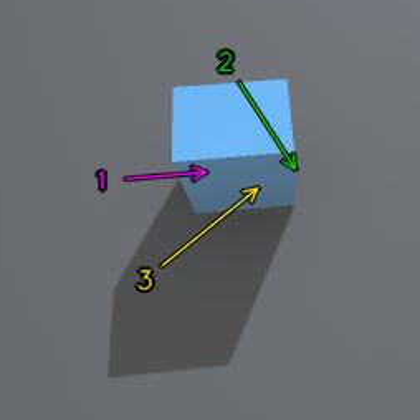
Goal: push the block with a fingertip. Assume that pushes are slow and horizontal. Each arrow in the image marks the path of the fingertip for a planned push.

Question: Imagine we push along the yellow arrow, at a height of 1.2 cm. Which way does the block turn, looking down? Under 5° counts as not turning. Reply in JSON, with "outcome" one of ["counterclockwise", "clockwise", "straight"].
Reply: {"outcome": "counterclockwise"}
